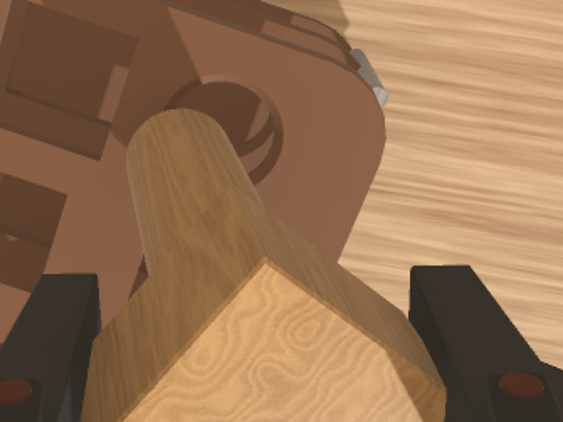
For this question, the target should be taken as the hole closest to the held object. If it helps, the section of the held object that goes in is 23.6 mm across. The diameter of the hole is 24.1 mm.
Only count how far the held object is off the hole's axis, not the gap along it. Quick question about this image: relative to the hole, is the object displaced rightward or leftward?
It's displaced leftward.

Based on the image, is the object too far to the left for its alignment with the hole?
Yes

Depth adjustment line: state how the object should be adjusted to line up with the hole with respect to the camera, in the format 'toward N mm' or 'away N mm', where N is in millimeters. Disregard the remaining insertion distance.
toward 5.3 mm

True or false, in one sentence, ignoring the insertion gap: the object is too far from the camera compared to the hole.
True, it is too far from the camera.

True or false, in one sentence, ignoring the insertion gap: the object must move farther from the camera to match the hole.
False, it must not move farther from the camera.

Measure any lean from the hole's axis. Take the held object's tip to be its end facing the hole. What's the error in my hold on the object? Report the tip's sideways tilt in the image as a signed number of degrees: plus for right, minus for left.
-11°

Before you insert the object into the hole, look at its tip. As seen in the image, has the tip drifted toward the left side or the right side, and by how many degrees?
The left side, 11 degrees

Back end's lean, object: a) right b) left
a
